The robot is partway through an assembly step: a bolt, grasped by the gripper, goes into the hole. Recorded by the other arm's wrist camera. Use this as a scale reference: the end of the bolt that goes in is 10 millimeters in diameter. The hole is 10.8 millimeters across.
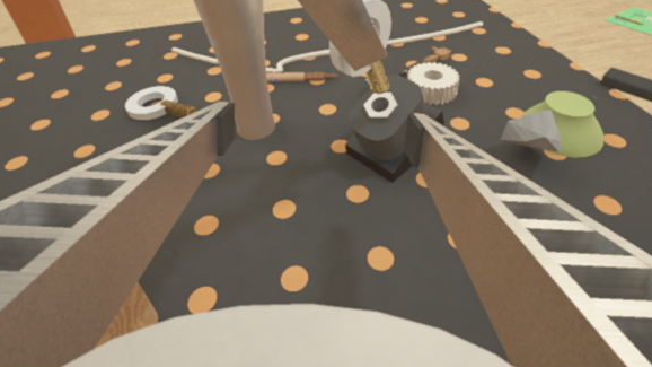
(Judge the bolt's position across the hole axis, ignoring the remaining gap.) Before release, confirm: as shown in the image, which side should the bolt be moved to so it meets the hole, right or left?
Left

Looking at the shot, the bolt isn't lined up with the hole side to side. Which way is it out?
Right

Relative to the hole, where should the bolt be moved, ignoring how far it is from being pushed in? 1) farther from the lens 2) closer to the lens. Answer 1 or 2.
1
